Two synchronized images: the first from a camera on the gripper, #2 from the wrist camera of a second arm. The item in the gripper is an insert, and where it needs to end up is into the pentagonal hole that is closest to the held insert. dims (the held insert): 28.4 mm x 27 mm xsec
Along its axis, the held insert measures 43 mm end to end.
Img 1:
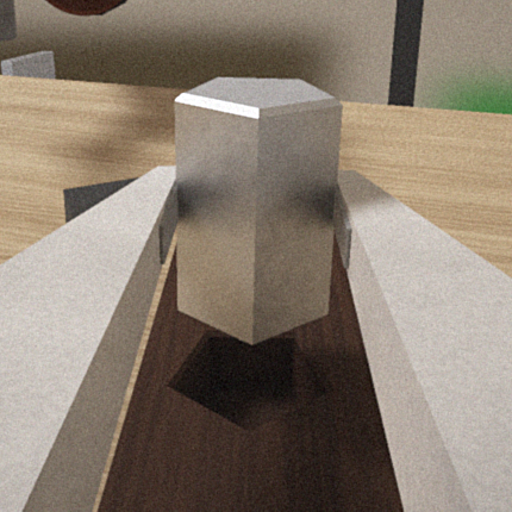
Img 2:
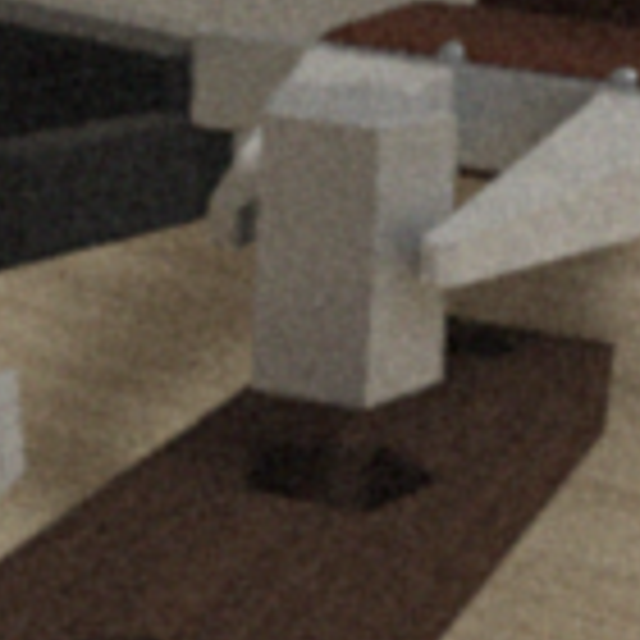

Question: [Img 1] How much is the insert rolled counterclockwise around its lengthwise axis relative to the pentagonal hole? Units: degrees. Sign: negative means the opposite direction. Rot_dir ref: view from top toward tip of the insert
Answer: 0
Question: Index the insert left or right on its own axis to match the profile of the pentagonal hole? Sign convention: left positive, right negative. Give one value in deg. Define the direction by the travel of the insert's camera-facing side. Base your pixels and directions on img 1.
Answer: 0
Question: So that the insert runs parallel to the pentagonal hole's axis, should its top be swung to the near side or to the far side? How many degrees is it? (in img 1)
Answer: 0°
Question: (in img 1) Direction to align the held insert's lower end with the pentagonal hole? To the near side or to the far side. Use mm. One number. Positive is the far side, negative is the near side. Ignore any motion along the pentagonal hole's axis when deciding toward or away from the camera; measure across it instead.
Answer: -0.9
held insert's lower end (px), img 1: (253, 304)
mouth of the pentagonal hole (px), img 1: (251, 370)
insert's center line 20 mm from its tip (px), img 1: (255, 210)
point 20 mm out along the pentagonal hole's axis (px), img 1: (253, 282)
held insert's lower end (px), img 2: (339, 380)
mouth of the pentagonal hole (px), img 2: (337, 469)
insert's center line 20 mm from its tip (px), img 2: (345, 252)
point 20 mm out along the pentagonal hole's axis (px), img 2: (343, 345)
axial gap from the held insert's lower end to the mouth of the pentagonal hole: 14.7 mm
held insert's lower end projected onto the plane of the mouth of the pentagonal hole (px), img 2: (334, 471)
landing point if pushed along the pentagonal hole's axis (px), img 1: (251, 367)
